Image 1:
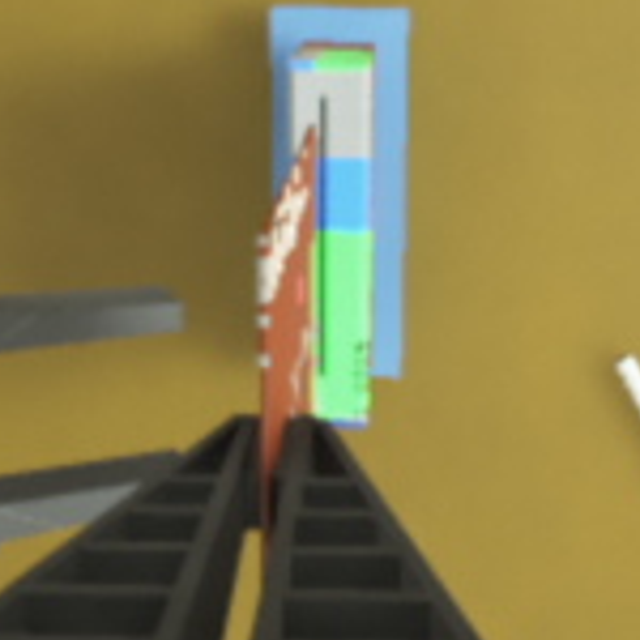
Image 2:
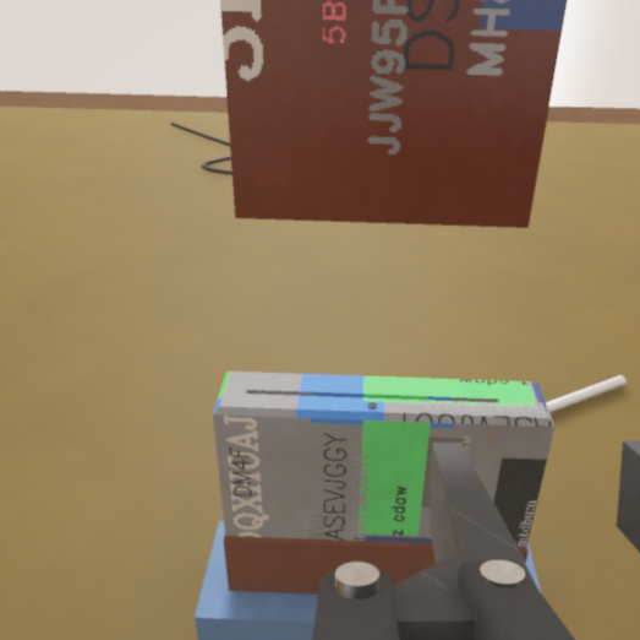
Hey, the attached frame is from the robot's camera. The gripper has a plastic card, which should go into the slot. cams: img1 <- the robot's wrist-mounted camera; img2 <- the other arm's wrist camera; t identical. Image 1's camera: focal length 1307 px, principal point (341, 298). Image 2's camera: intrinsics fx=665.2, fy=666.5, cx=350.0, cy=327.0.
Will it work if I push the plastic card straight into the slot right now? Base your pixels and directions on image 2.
Yes. It's lined up and straight, so guide it straight in.
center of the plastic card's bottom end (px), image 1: (311, 292)
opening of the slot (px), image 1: (322, 241)
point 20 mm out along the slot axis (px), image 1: (317, 264)
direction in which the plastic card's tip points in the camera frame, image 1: [0.03, -0.25, 0.97]
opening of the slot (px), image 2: (372, 396)
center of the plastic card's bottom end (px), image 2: (381, 222)
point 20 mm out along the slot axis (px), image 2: (376, 315)
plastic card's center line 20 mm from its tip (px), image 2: (386, 111)
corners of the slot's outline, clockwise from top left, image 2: (250, 389), (494, 398), (495, 402), (249, 393)
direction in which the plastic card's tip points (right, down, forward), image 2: [-0.02, 0.86, 0.52]
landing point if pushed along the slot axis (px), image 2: (372, 396)
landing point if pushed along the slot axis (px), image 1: (322, 241)
